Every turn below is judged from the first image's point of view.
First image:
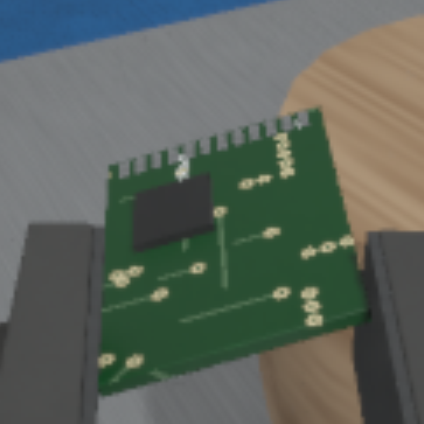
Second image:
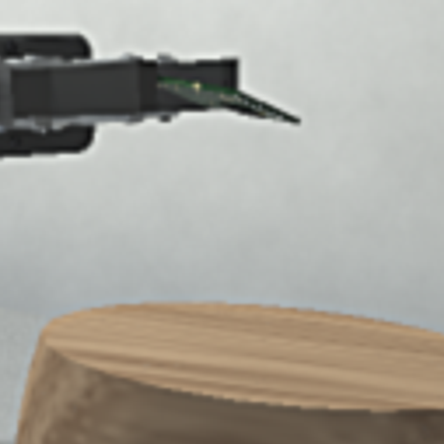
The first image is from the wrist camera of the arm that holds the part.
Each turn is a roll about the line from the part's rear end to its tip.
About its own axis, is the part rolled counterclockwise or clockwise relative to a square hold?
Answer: counterclockwise
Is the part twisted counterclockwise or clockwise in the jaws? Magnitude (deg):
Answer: counterclockwise, 19°
